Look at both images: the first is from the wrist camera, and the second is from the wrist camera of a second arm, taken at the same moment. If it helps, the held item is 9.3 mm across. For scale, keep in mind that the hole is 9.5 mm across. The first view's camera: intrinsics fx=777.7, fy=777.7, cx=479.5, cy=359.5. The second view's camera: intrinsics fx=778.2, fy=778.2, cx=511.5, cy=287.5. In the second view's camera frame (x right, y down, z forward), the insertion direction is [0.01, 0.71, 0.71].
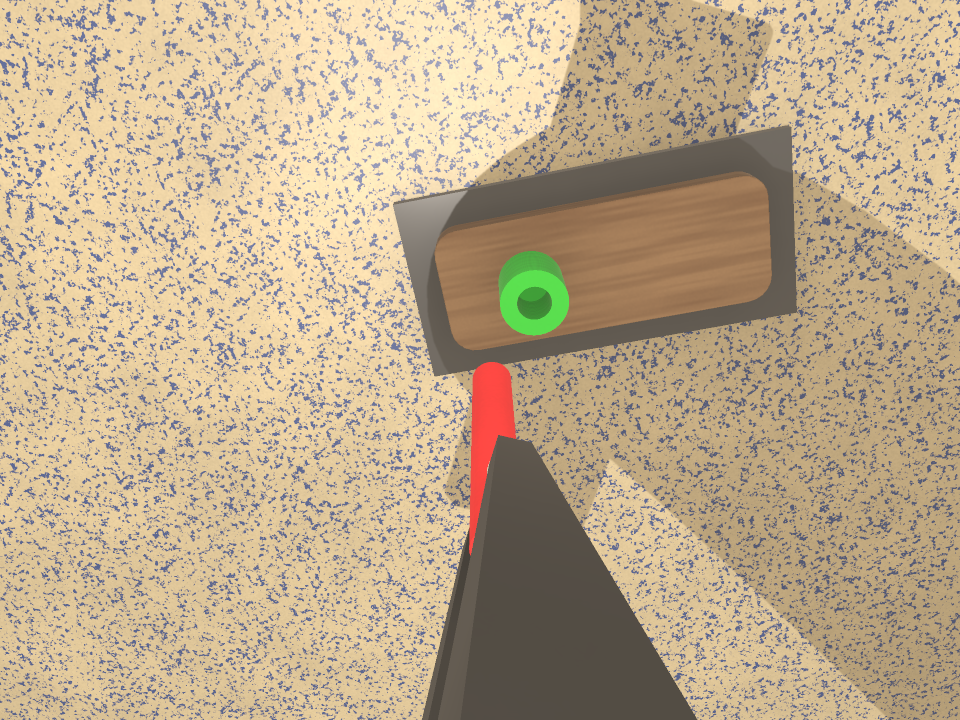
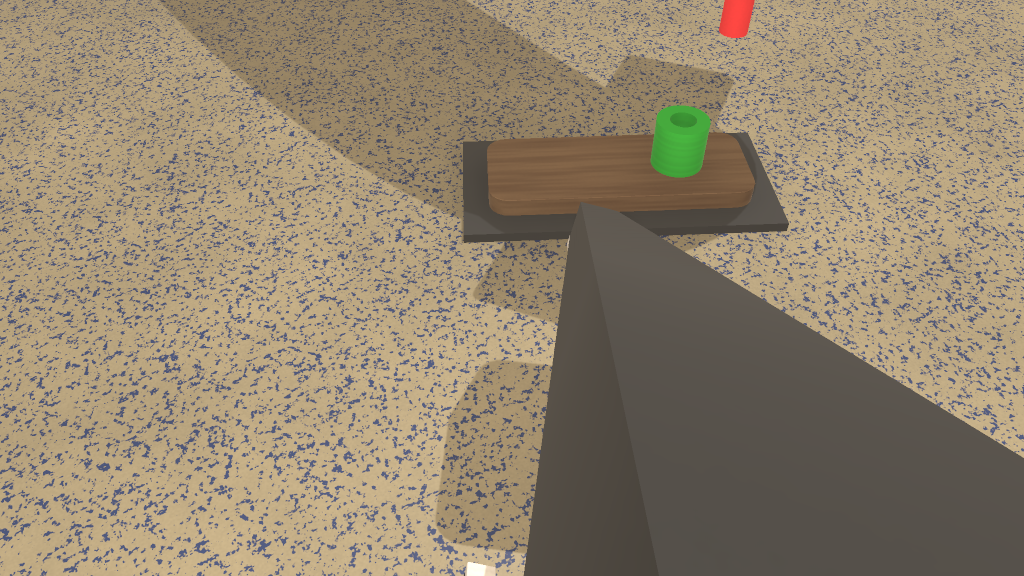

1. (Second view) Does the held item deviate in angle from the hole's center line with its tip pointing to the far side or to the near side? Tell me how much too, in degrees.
0 degrees

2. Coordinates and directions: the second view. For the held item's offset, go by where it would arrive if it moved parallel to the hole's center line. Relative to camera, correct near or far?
Near

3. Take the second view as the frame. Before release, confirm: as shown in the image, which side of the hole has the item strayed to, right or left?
Right

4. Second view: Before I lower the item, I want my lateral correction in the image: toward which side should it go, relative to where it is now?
The left.
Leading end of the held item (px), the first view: (491, 379)
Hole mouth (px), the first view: (534, 303)
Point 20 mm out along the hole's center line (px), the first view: (539, 331)
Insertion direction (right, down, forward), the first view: [0.00, -0.41, 0.91]
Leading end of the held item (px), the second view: (733, 31)
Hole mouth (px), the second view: (683, 119)
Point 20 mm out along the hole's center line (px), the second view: (692, 68)
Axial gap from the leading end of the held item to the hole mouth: 29.5 mm
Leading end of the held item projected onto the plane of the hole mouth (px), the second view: (717, 108)
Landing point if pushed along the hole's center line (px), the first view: (490, 333)
